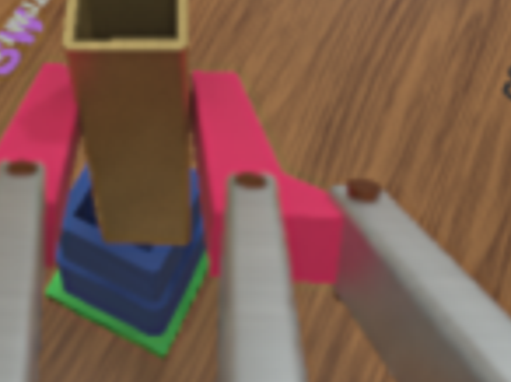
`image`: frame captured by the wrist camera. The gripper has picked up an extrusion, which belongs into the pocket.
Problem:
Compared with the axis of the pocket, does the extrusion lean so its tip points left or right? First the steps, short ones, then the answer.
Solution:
Tip at x=147, y=203
50 mm back along its center line: x=134, y=76
If it were straight, that would be at x=143, y=82
The difference has a component of 8.9 px left
At about 5.43 px/mm, that's 8.9 / 5.43 = 1.6 mm
Its tail end leans asin(1.6 / 50) = 2° that way, so its tip points right
So: right
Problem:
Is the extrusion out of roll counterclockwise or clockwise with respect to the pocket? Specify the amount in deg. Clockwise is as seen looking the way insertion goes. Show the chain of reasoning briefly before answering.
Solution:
Across its tip, its midline runs from x=104, y=202 to x=191, y=204
Matched to the pocket, that would run from x=109, y=186 to x=186, y=221
So it's rolled about 25° counterclockwise
So: counterclockwise, 25°
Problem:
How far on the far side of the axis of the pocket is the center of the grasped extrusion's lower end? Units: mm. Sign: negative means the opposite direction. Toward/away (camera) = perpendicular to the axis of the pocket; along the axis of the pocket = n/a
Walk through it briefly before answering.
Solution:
Tip at x=147, y=203, pocket at x=130, y=198
Gap along the axis ≈ 16.4 mm
Pushed straight in, it lands at x=148, y=233
Its miss has a component of 35.8 px toward the camera
Scale that way ≈ 3.73 px/mm
Offset = 35.8 / 3.73 = 9.6 mm
So: -9.6
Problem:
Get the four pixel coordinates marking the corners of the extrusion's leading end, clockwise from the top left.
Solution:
x=106, y=164, x=191, y=165, x=191, y=245, x=101, y=243
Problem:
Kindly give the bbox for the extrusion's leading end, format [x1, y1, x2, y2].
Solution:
[101, 164, 191, 245]
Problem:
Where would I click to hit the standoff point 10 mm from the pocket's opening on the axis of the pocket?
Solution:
x=129, y=179
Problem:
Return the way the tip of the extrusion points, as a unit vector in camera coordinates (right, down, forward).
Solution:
[0.08, 0.63, 0.77]
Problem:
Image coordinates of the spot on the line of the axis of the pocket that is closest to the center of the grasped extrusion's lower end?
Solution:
x=128, y=167
